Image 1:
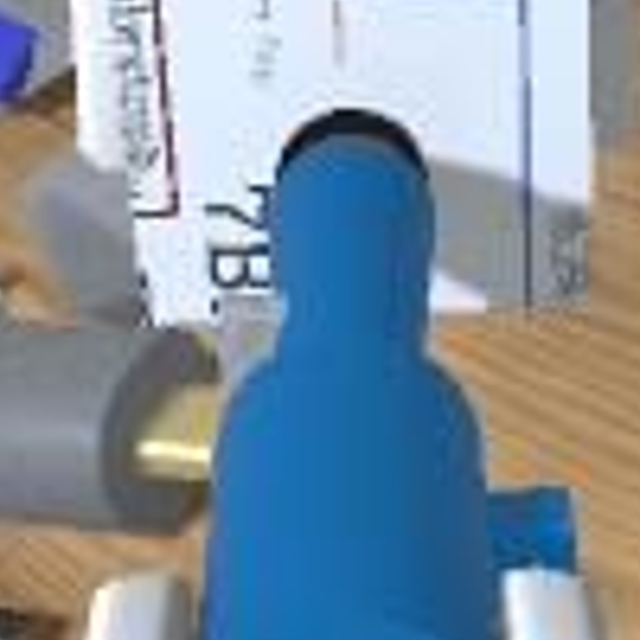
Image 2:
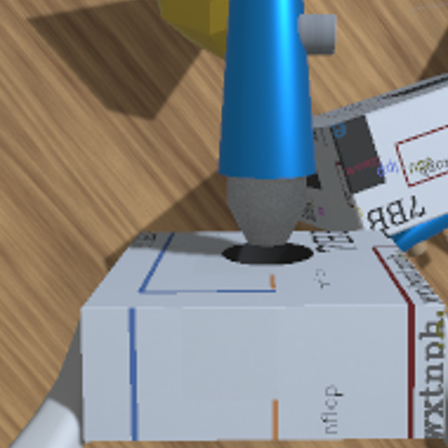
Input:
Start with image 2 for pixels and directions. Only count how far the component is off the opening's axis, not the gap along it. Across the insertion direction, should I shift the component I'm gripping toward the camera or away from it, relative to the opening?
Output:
I should shift it away from the camera.

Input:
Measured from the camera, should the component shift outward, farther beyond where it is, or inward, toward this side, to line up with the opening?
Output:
Outward

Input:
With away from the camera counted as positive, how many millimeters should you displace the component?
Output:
2 mm
